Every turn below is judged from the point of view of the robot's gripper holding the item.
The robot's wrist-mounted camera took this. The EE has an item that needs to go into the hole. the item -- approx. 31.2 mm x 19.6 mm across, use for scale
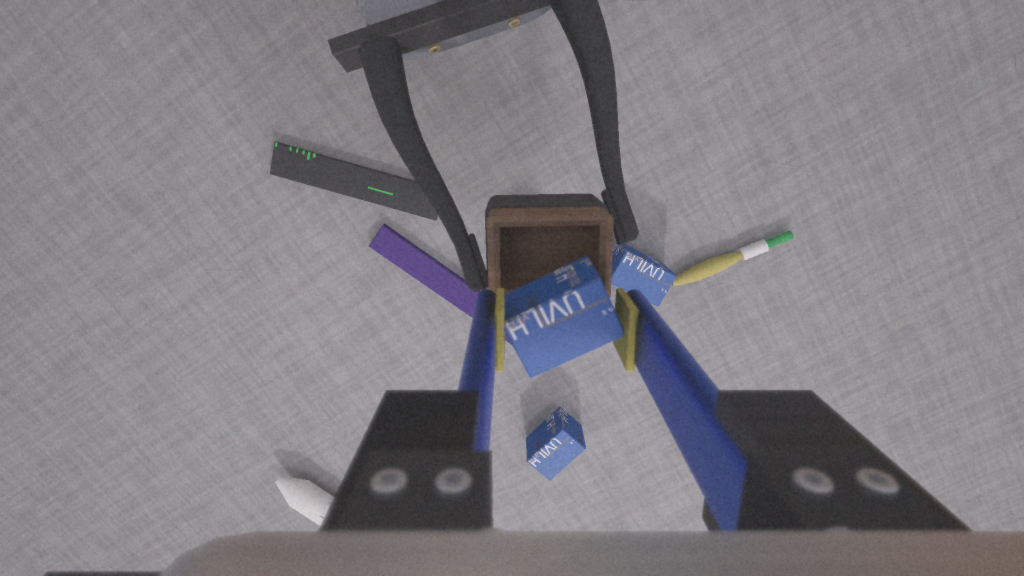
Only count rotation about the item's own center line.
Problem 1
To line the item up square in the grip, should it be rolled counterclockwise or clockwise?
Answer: Clockwise

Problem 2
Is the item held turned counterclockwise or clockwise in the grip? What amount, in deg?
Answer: Counterclockwise, 27 degrees
